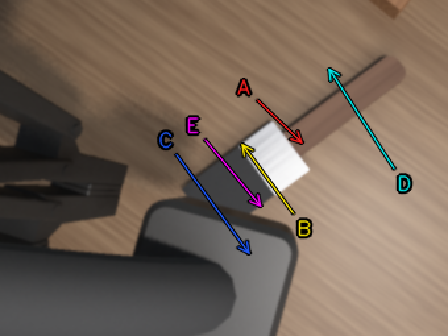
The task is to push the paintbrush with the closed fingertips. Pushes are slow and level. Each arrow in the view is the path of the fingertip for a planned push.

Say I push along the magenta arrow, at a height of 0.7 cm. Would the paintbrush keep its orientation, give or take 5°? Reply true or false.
false
